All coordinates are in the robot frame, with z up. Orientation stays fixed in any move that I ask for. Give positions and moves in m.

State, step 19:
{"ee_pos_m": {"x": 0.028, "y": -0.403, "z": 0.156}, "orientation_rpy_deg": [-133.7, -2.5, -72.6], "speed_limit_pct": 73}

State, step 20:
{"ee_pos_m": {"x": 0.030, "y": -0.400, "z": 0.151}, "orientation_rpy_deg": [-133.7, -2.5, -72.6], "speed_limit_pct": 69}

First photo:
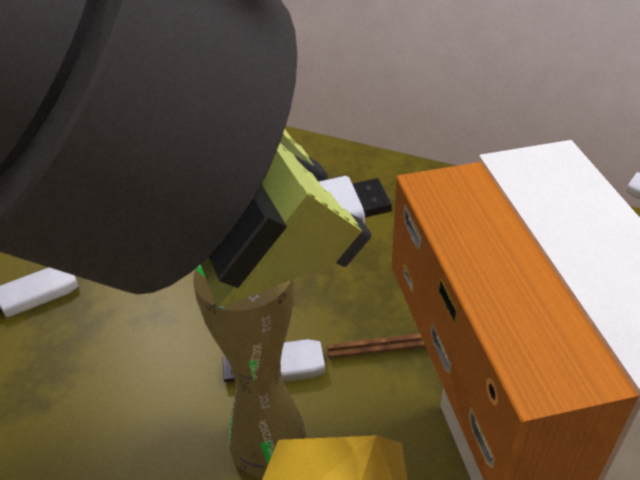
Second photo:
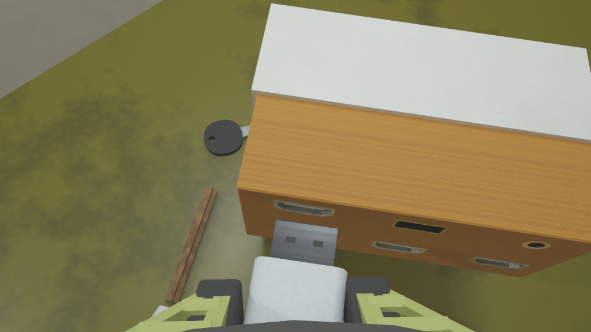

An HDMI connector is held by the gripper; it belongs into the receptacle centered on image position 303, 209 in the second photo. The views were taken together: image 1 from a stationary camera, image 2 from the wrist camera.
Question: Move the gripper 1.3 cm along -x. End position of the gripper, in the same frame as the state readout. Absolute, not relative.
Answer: {"x": 0.017, "y": -0.400, "z": 0.151}
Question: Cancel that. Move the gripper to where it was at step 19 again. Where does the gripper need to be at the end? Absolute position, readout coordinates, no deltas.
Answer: {"x": 0.028, "y": -0.403, "z": 0.156}
